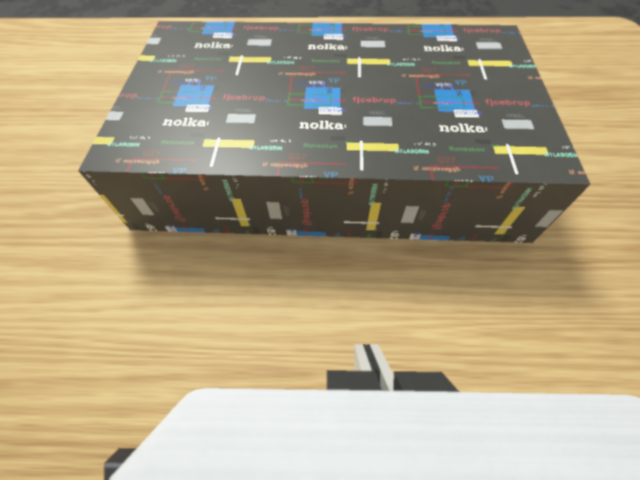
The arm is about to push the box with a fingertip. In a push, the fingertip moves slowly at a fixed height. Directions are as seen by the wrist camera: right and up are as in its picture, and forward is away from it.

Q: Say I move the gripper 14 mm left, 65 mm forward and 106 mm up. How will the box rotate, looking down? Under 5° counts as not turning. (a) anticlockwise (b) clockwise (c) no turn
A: c
